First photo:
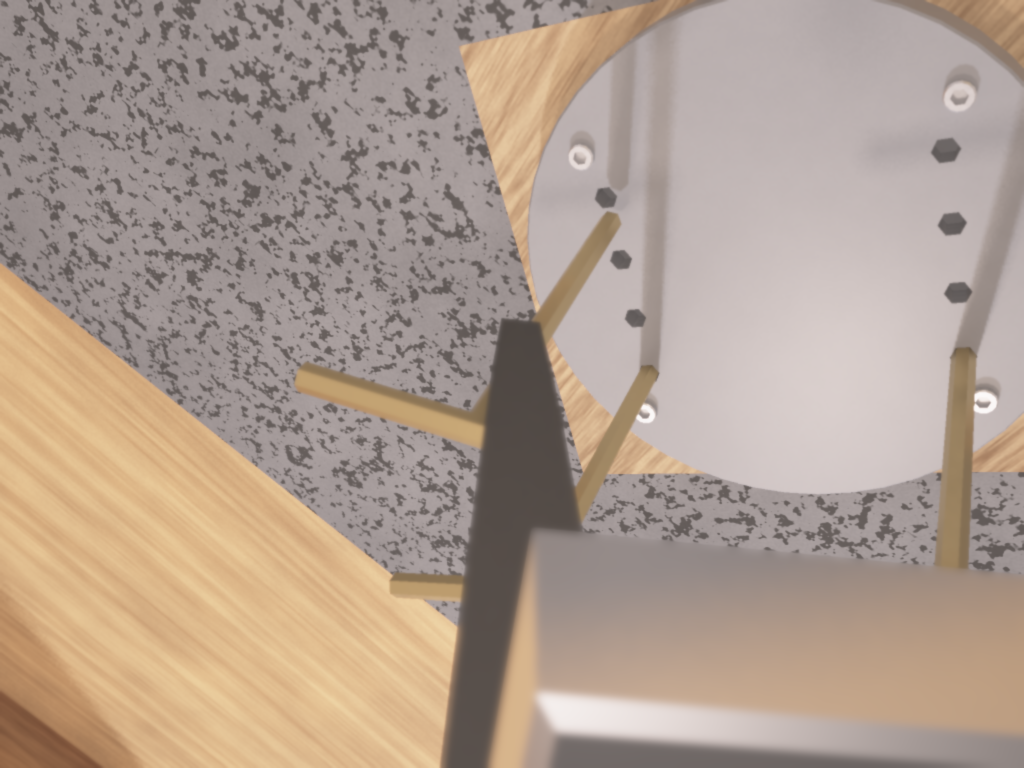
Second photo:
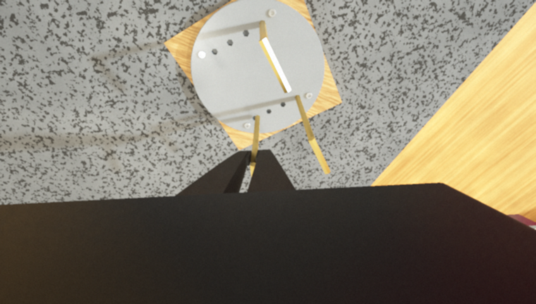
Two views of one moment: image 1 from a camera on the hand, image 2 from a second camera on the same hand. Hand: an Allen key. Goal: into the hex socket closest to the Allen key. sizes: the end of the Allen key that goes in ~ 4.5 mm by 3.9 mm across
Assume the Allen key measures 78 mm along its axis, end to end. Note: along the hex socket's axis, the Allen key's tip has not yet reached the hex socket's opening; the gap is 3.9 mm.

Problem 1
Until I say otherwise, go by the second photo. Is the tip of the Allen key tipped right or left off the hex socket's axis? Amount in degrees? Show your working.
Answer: Tip at (257, 117)
50 mm back along its center line: (255, 145)
If it were straight, that would be at (257, 149)
The difference has a component of 2.3 px left
At about 1.45 px/mm, that's 2.3 / 1.45 = 1.6 mm
Its rear end leans asin(1.6 / 50) = 2° that way, so its tip points right
Answer: Right, 2°
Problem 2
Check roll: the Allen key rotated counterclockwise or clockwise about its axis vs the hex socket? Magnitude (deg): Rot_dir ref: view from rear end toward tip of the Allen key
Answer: Clockwise, 24°
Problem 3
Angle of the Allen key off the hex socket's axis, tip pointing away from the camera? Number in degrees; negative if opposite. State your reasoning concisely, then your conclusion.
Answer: Tip at (257, 117)
50 mm back along its center line: (255, 145)
If it were straight, that would be at (257, 149)
The difference has a component of 3.0 px toward the camera
At about 1.22 px/mm, that's 3.0 / 1.22 = 2.5 mm
Its rear end leans asin(2.5 / 50) = 3° that way, so its tip points away from the camera
Answer: +3
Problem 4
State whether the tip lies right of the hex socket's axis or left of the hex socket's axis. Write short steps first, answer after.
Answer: Tip at (257, 117), hex socket at (255, 118)
Gap along the axis ≈ 3.9 mm
Pushed straight in, it lands at (257, 115)
Its miss has a component of 2.6 px right
Scale that way ≈ 1.15 px/mm
Offset = 2.6 / 1.15 = 2.3 mm
Answer: Right
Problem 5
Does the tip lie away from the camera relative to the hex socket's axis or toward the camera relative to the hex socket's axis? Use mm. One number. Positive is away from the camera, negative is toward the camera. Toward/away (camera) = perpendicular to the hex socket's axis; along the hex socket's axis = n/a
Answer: -3.1
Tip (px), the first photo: (611, 220)
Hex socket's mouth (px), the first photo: (605, 197)
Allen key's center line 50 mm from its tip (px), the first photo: (533, 340)
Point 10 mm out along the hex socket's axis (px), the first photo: (590, 217)
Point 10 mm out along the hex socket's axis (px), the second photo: (254, 123)
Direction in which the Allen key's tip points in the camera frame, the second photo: [0.00, -0.51, 0.86]
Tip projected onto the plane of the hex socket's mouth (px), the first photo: (616, 213)
